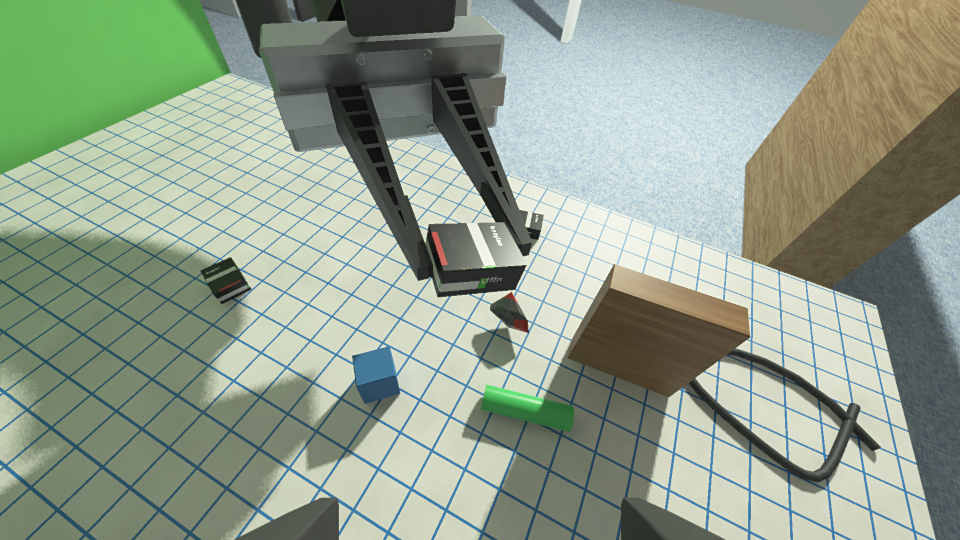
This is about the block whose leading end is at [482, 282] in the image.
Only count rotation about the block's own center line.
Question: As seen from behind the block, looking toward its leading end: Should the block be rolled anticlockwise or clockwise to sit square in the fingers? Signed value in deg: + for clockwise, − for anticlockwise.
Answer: +10.3

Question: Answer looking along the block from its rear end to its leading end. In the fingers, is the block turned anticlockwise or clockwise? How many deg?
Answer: 10.3 degrees anticlockwise

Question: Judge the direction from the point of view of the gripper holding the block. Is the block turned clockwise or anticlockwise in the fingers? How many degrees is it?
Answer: 10.3 degrees anticlockwise

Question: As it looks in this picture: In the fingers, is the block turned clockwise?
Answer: yes
